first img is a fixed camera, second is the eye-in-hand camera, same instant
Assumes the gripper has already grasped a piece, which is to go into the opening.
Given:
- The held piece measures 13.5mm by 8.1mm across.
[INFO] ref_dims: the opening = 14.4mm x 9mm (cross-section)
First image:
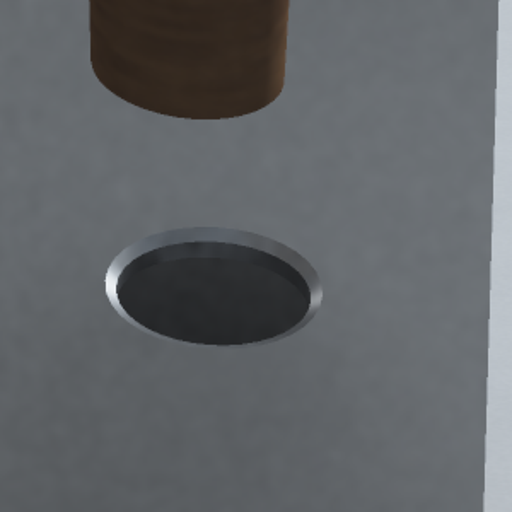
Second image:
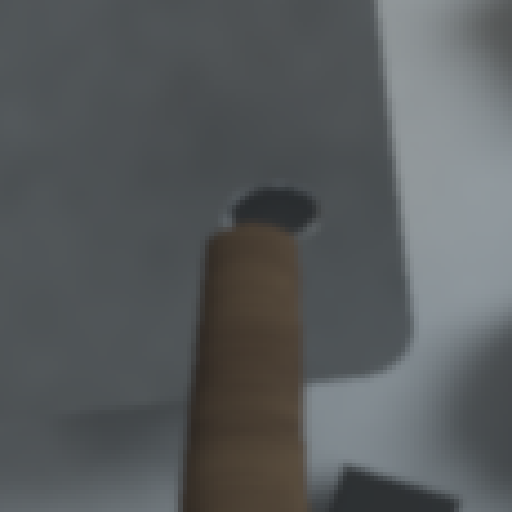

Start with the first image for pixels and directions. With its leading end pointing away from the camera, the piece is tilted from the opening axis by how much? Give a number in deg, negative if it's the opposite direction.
1
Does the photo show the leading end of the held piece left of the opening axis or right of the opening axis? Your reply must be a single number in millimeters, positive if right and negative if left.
-2.8
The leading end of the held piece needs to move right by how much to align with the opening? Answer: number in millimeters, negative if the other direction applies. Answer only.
2.8
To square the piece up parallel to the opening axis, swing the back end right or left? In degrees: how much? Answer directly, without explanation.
1 deg right
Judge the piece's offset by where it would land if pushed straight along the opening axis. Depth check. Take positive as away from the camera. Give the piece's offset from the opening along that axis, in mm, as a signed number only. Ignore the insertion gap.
+4.0
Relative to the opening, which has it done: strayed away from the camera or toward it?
away
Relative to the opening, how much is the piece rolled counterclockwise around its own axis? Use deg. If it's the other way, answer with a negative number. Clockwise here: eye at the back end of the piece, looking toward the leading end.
-8
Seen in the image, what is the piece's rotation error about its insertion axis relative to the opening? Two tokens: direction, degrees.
clockwise 8
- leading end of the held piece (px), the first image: (187,71)
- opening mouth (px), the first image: (213,287)
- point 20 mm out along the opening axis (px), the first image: (224,135)
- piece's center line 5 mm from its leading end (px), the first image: (187,30)
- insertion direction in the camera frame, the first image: [0.07, 0.49, 0.87]
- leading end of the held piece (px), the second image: (251,248)
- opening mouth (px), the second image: (272,215)
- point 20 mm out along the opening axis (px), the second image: (275,266)
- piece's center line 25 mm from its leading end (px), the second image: (249,330)
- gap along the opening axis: 21.7 mm
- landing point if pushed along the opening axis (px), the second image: (251,194)
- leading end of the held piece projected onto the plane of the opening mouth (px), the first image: (178,239)
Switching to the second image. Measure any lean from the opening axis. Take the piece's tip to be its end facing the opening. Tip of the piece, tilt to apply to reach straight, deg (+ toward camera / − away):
-2°
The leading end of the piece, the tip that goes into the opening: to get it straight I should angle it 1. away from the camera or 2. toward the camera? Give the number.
1
